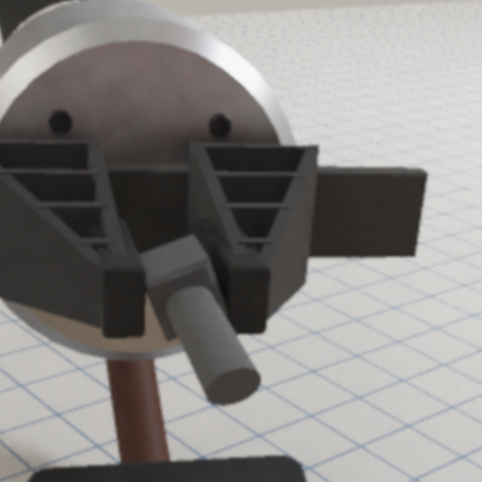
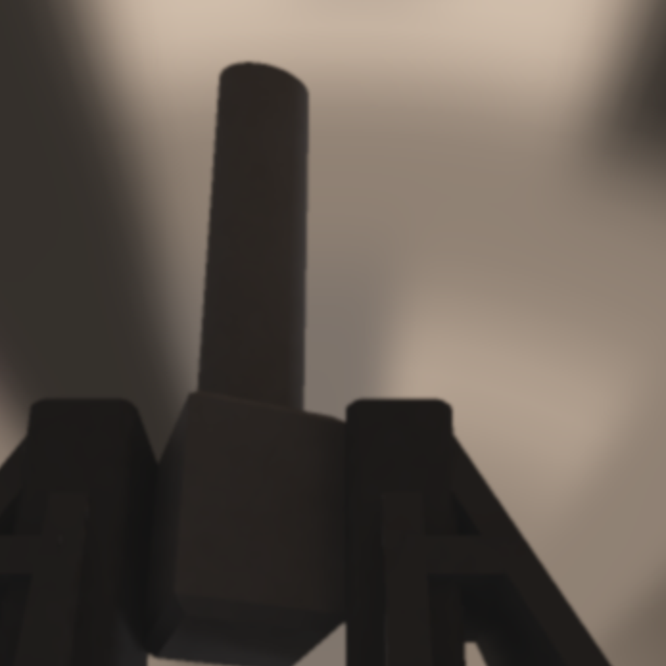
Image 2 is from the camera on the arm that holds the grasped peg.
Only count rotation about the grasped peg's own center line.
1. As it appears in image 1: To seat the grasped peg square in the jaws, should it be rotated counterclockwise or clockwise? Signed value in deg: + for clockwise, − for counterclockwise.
20.6

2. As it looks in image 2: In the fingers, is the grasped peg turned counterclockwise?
no

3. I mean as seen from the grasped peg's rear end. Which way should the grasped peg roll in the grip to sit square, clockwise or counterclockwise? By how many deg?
counterclockwise, 20.6 degrees

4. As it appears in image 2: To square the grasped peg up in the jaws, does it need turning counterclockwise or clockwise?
counterclockwise
